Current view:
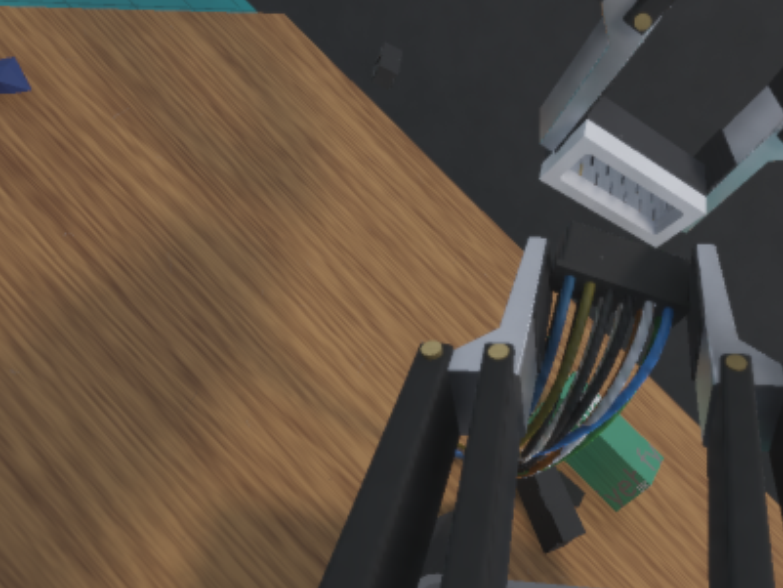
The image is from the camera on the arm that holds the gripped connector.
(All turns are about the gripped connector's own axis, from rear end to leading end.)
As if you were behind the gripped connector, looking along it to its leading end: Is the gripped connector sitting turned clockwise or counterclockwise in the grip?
Clockwise
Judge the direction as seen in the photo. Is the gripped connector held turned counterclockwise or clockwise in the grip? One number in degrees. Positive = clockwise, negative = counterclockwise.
+19
